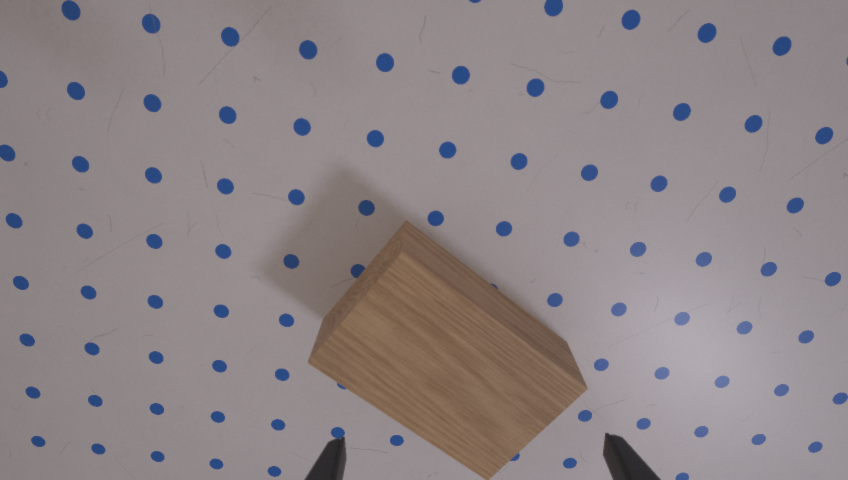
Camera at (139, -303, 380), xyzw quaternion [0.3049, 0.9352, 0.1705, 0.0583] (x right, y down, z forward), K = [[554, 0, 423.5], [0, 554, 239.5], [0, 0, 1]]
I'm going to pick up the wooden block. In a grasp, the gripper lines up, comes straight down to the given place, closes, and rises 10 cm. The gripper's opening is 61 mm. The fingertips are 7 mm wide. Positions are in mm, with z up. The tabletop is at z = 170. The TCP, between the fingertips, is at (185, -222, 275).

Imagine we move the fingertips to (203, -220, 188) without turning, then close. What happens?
A finger hits the wooden block on the way in.

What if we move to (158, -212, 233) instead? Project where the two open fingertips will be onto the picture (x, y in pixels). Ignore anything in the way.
(454, 329) and (656, 325)

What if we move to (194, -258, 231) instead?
(264, 276) and (470, 273)

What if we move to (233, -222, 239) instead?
(242, 440) and (435, 437)

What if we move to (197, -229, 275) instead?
(287, 451) and (543, 447)

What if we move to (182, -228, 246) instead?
(353, 357) and (570, 353)
